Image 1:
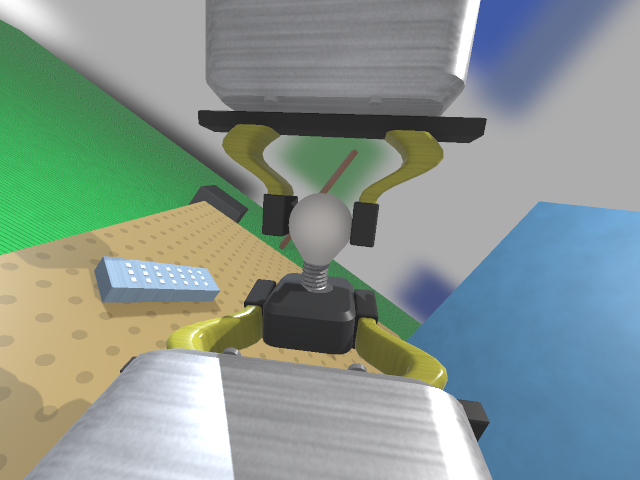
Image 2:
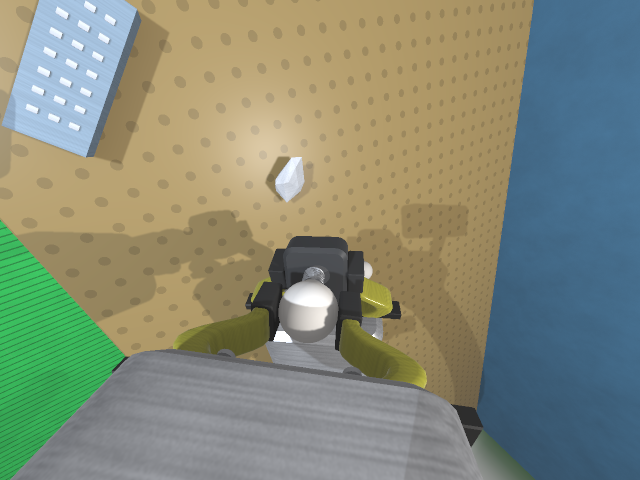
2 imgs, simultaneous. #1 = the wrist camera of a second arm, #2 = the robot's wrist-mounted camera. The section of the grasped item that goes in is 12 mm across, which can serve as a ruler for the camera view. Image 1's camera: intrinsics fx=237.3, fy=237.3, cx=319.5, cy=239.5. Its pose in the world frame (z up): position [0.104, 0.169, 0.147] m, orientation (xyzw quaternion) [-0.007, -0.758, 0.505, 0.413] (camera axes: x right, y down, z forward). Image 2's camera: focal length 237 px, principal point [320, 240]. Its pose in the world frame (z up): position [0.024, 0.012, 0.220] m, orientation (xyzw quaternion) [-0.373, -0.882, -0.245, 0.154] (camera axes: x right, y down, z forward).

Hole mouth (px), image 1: [318, 286]
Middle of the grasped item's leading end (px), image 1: [313, 285]
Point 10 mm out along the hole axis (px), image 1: [320, 265]
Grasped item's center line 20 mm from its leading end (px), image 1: [318, 243]
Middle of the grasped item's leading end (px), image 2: [314, 275]
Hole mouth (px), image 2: [318, 275]
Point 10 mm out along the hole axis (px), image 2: [316, 286]
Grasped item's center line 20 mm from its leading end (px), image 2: [310, 299]
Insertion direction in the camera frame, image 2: [0.12, -0.45, 0.88]
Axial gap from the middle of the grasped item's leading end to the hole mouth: 0.4 mm
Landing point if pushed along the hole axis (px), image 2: [314, 274]
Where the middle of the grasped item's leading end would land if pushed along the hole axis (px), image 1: [313, 286]
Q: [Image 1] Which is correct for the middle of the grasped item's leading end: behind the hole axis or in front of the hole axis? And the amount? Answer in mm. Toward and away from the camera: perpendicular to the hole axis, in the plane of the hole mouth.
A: Behind, 0.4 mm
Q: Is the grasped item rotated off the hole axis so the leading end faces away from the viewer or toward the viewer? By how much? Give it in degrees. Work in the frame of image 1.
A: 0°
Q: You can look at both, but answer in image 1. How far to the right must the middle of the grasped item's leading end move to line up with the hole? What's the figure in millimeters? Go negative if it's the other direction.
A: 2.3
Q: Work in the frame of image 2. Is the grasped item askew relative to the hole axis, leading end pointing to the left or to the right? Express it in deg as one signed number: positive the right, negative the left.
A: -3
